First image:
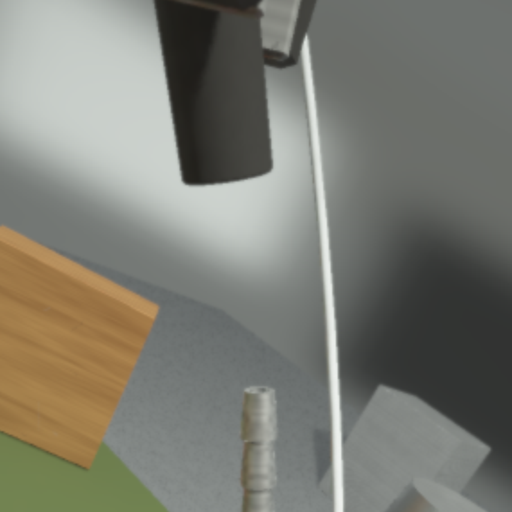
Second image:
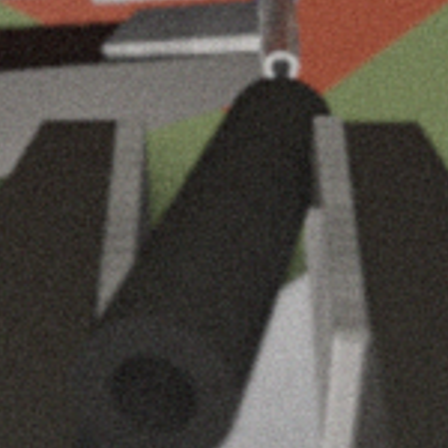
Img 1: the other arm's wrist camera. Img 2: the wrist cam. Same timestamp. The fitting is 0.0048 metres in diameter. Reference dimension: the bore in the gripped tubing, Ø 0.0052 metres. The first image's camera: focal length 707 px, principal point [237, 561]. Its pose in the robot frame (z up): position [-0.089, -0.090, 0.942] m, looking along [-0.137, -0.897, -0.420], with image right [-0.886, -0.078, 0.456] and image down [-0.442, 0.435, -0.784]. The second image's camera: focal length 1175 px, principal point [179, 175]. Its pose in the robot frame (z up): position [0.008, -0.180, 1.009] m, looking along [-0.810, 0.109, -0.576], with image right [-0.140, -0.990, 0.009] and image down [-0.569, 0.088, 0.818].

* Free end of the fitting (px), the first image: [259, 390]
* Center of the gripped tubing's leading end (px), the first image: [227, 177]
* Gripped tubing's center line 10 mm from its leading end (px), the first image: [214, 66]
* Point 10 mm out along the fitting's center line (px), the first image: [260, 304]
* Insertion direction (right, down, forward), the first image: [0.00, 0.90, 0.44]
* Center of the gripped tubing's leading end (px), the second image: [281, 126]
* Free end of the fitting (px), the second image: [281, 67]
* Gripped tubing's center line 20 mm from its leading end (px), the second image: [240, 210]
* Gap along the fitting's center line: 23.2 mm
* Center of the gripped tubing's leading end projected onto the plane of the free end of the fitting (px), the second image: [276, 36]
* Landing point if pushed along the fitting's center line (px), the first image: [229, 389]
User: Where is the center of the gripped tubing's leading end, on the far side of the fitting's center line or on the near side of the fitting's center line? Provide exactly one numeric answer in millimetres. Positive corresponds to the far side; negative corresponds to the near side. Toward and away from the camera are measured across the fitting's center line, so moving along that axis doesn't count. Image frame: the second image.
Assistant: -3.7
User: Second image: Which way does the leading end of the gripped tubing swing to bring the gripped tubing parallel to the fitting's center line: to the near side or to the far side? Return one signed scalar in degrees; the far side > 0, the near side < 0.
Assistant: -6
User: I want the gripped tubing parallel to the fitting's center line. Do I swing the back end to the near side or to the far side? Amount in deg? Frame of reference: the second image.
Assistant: 6 deg to the far side
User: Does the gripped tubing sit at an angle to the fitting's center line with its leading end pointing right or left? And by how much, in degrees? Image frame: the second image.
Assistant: 10 deg right
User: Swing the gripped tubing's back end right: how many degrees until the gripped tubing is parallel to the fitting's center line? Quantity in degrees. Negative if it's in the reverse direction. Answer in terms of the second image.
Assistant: 10
